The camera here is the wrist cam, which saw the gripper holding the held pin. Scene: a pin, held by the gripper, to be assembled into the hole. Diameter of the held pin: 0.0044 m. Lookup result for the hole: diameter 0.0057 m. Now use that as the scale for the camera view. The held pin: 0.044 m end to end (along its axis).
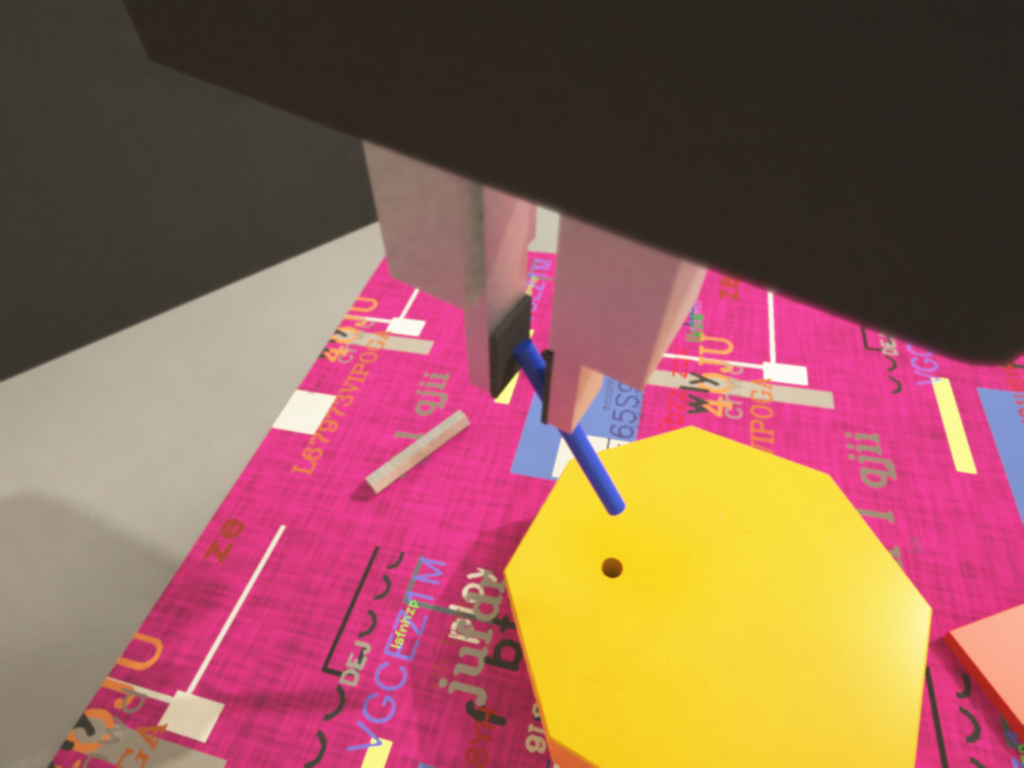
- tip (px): [616, 508]
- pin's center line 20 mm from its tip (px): [576, 440]
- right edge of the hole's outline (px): [623, 569]
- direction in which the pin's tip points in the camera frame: [0.47, 0.78, 0.40]
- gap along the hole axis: 31 mm
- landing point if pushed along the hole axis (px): [610, 569]

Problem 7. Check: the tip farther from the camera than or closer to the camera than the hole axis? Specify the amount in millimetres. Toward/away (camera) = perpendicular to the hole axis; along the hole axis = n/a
1 mm closer

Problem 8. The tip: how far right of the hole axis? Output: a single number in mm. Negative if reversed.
0

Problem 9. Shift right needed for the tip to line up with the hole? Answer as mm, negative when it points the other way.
0

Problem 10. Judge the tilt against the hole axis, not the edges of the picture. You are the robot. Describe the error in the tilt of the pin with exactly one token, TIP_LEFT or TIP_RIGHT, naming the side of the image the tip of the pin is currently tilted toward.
TIP_RIGHT

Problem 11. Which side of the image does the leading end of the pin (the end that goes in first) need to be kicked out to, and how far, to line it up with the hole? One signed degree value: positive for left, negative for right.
27°

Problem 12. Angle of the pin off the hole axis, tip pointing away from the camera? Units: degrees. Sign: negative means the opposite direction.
-14
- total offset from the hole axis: 1 mm
